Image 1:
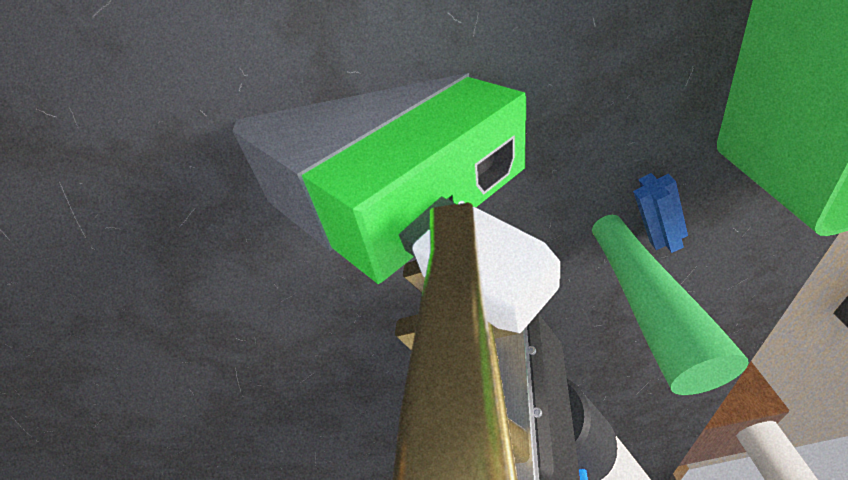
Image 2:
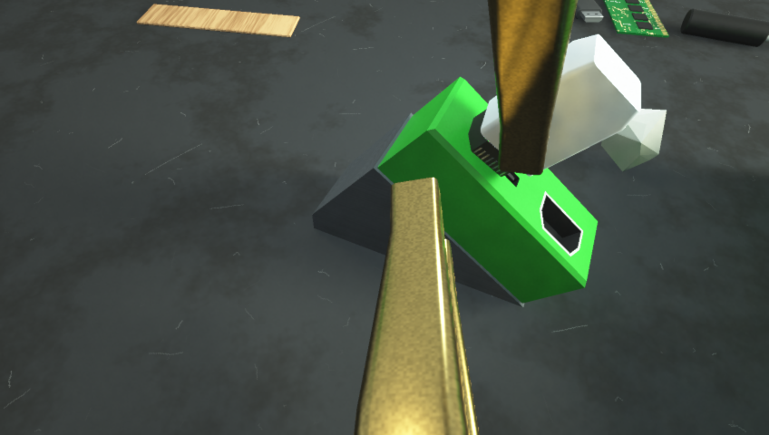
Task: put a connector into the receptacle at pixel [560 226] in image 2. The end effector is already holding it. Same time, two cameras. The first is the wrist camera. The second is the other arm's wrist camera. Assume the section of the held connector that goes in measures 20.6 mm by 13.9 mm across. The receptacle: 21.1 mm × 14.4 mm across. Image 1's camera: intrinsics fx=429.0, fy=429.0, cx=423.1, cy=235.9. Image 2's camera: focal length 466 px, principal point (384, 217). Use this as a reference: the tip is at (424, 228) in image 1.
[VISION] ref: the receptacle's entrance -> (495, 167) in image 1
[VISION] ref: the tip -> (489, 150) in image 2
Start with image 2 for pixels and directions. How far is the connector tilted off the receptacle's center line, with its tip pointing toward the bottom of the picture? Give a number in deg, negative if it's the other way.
0
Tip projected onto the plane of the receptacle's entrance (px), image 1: (421, 226)
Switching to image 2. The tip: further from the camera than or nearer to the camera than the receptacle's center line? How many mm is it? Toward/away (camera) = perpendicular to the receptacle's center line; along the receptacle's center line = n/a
Nearer, 20.3 mm
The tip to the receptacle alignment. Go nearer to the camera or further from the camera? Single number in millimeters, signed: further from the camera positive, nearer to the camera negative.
20.3
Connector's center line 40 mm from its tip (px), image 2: (597, 85)
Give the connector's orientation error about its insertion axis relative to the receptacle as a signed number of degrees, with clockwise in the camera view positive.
-7°
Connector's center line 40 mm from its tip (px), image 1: (520, 286)
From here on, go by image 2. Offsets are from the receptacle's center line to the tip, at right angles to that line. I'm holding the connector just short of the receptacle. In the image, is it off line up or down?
up
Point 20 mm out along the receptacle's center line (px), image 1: (540, 185)
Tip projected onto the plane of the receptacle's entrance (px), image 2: (486, 152)
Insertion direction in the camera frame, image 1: [-0.69, -0.43, 0.59]
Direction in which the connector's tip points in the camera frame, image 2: [-0.56, 0.34, 0.75]
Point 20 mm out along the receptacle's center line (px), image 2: (611, 207)
